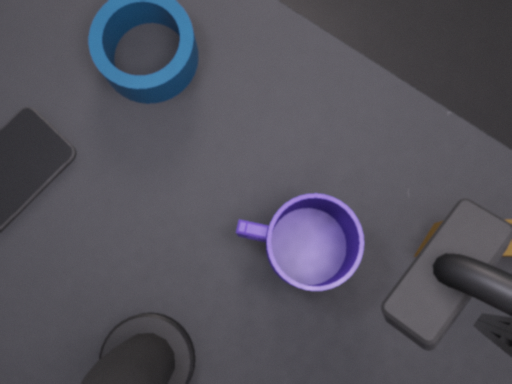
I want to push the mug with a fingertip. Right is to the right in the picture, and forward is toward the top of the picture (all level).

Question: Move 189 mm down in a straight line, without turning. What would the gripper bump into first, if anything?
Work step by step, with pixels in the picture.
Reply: Path of the gripper's tip: [480, 322] to [401, 305]
Height above the table: 230 mm to 40 mm
Nothing is in the way.
Answer: Nothing
